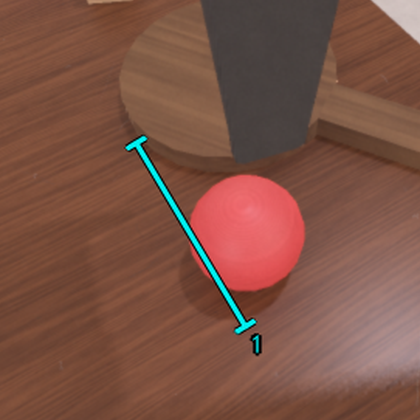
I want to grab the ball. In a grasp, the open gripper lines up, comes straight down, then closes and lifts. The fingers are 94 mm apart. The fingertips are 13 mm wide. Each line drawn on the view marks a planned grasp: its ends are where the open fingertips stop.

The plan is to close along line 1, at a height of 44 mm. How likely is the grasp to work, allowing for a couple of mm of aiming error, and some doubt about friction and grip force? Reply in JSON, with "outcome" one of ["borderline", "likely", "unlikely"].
{"outcome": "unlikely"}
